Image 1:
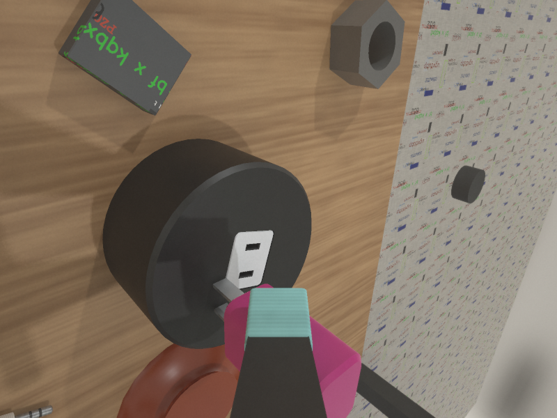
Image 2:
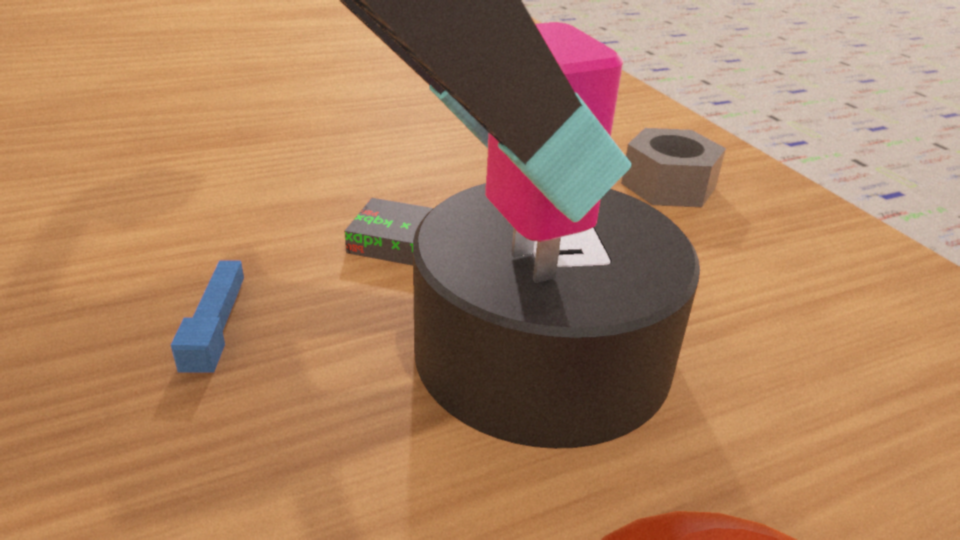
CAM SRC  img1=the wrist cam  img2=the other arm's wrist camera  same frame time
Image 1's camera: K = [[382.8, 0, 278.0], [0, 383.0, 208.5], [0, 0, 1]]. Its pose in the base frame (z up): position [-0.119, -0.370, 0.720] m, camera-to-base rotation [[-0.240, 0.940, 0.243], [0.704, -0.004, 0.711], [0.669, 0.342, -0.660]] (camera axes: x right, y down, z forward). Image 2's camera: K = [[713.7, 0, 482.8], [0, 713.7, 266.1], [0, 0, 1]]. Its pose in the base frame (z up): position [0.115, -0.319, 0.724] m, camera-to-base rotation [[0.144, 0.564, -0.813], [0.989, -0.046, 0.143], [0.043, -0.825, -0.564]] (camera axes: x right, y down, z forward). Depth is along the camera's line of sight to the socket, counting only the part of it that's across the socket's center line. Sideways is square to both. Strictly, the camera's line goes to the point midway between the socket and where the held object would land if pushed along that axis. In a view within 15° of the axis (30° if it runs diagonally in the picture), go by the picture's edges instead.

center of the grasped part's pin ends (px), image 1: [219, 294]
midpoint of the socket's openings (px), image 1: [249, 260]
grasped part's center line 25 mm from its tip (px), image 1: [258, 330]
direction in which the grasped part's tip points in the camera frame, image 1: [-0.66, -0.37, 0.65]
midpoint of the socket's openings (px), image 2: [564, 240]
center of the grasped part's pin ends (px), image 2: [533, 267]
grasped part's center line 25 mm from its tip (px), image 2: [541, 187]
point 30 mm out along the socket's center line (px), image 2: [576, 146]
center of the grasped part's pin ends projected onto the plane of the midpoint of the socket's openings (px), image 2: [532, 268]
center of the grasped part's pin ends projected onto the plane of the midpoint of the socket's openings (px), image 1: [219, 294]
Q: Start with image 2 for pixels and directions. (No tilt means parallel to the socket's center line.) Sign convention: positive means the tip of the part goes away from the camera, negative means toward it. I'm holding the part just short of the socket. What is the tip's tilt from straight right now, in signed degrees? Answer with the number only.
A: 2
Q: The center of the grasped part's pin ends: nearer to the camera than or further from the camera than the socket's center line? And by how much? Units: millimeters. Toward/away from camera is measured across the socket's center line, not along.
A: 16.4 mm nearer
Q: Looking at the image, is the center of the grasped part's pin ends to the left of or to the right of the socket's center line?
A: left
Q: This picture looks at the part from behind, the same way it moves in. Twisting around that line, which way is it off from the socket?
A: Counterclockwise.
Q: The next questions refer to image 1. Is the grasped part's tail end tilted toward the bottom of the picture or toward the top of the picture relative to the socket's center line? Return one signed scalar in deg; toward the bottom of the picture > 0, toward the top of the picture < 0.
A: 1
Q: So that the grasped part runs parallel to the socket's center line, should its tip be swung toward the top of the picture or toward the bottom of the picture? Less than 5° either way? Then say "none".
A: none
